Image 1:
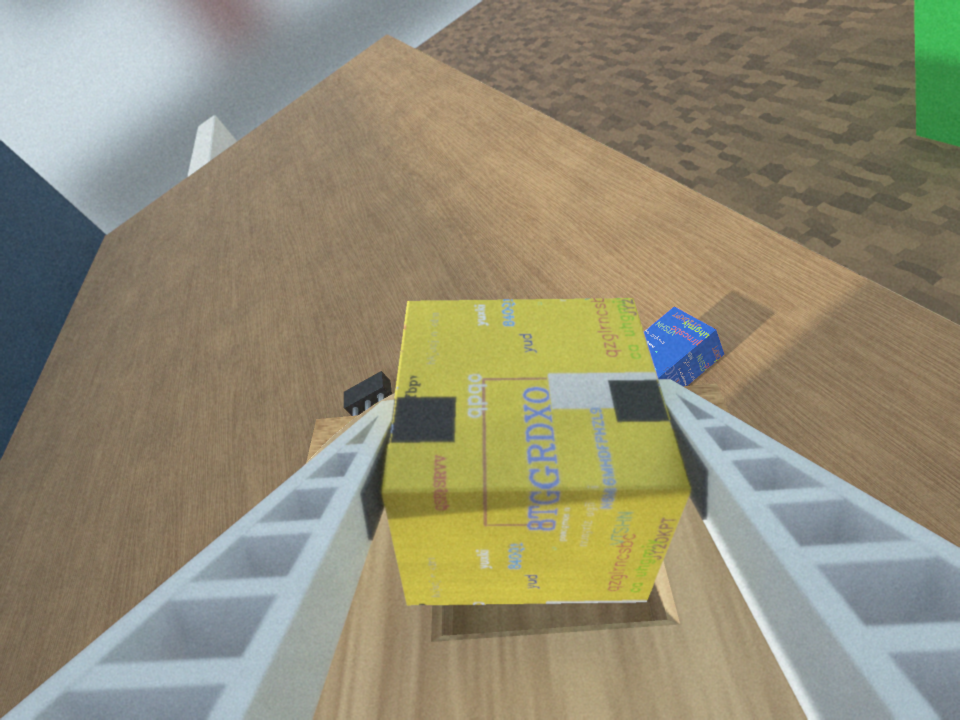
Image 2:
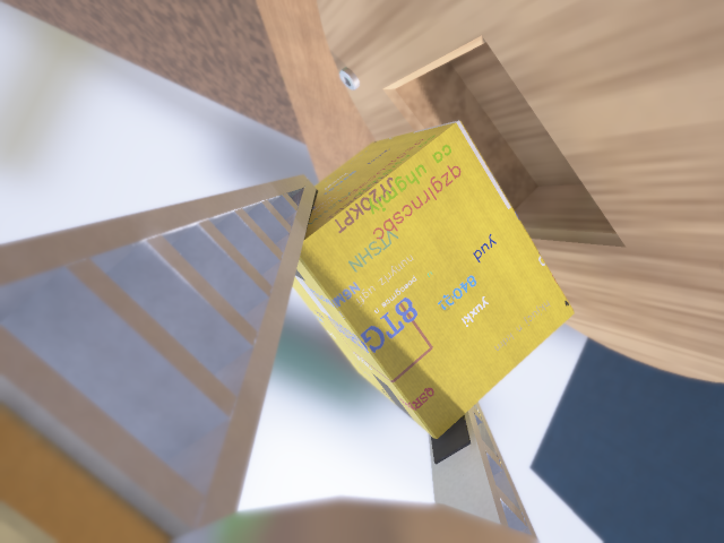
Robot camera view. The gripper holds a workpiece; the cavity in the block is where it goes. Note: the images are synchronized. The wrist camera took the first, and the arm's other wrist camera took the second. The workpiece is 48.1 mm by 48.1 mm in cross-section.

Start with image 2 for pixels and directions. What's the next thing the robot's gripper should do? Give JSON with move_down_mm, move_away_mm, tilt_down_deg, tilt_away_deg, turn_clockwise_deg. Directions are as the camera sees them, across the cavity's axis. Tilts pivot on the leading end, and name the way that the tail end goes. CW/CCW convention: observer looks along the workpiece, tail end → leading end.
{"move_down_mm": -5.8, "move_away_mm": 2.0, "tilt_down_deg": 5, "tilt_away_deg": 2, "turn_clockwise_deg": -1}

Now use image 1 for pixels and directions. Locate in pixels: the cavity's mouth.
(542, 523)

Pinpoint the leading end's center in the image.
(520, 502)

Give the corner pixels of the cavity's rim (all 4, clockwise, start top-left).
(444, 452), (623, 436), (668, 616), (440, 632)

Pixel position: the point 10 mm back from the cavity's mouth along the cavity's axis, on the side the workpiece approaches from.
(540, 501)

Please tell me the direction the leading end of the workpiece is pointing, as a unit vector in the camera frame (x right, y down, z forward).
[0.01, 0.72, 0.69]

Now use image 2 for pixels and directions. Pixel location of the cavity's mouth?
(489, 158)

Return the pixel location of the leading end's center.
(463, 217)

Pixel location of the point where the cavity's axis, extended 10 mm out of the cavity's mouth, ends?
(462, 185)

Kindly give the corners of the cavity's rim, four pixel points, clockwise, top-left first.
(389, 93), (482, 46), (614, 240), (494, 230)

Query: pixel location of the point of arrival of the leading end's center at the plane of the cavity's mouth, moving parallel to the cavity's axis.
(508, 173)

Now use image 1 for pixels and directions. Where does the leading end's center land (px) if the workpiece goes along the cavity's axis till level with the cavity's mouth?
(524, 538)
